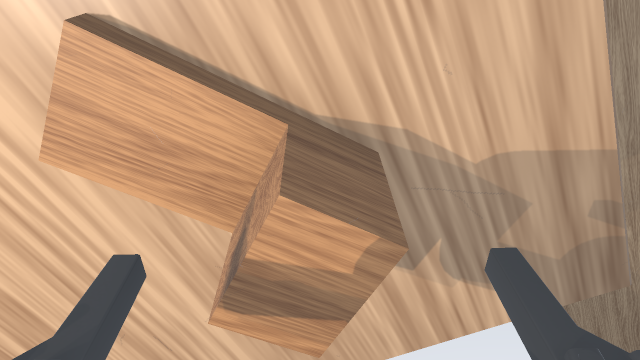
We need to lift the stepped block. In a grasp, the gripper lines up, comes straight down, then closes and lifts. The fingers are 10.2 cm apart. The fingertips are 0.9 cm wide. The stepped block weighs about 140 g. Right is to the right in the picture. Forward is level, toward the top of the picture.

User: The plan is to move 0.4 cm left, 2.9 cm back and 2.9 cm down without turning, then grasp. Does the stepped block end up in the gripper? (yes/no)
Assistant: yes

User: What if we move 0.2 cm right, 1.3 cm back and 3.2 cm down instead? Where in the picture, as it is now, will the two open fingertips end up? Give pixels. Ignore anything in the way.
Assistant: [187, 232] and [454, 227]

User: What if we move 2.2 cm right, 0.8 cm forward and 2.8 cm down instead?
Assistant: [232, 190] and [525, 186]

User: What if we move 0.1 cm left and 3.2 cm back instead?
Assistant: [163, 337] and [464, 331]

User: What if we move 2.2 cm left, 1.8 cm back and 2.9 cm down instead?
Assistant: [123, 250] and [391, 245]

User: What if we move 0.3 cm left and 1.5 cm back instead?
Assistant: [143, 302] and [465, 296]

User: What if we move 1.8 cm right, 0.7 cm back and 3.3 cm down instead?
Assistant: [229, 218] and [498, 213]
